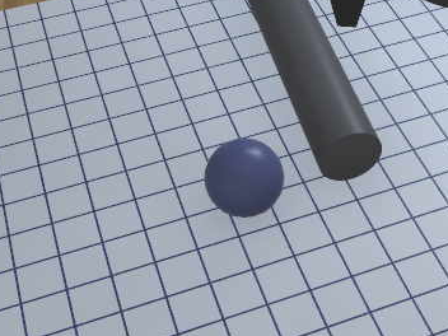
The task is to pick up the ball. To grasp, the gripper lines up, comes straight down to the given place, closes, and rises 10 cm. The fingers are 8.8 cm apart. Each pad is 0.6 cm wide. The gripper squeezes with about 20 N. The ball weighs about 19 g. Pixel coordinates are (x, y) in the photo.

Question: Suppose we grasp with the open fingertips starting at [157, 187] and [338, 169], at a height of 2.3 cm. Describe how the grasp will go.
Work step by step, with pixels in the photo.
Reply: Way in: clear.
The fingers overlap it by 1.6 cm from their tips.
Width at the pads: 3.7 cm
Once gripped, the pads press on it about 10° from head-on.
Weight: about 19 g
Center of mass: [244, 177], 0.4 cm horizontally from the middle of where it's gripped
The pads can hold that.
Answer: It's held firmly, and lifts cleanly.
